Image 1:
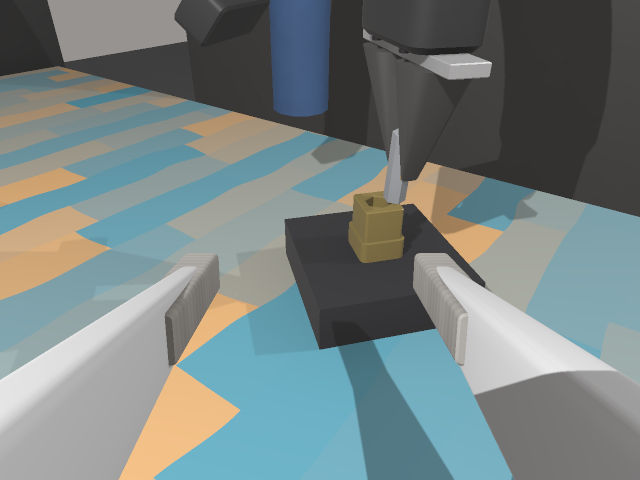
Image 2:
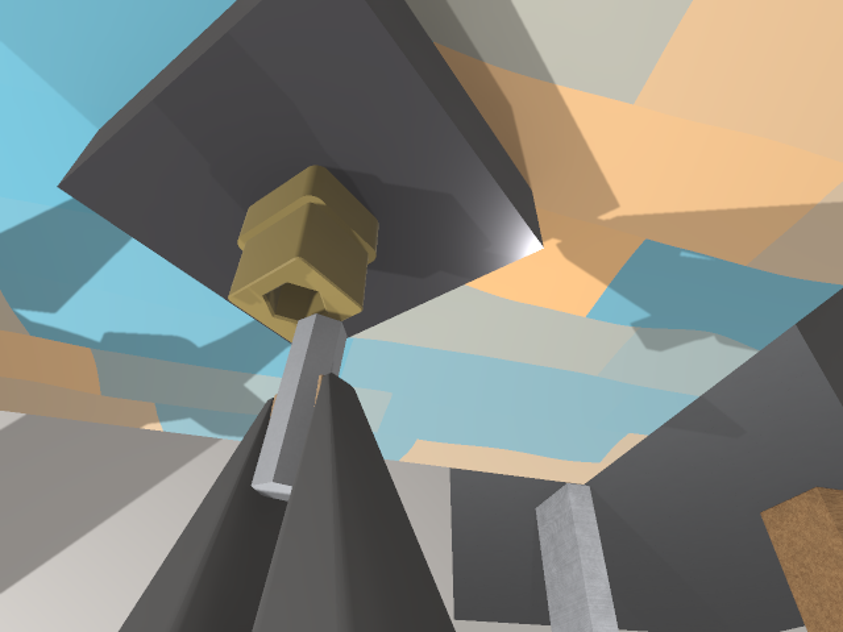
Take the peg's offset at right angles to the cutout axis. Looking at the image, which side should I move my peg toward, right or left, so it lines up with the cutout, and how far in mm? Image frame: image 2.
Left, 7.3 mm
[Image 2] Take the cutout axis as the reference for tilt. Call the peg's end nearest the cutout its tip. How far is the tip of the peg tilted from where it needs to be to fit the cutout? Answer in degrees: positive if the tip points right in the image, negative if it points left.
+4°
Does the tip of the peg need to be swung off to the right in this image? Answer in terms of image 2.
No.
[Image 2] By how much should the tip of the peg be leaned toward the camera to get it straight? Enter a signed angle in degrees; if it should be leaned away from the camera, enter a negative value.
-5°
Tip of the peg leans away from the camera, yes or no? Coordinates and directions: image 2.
No
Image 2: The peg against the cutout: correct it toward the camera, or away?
toward the camera
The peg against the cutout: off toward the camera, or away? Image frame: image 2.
away
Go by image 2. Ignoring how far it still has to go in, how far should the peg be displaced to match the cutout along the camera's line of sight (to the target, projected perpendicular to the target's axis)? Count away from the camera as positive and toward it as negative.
-6.1 mm
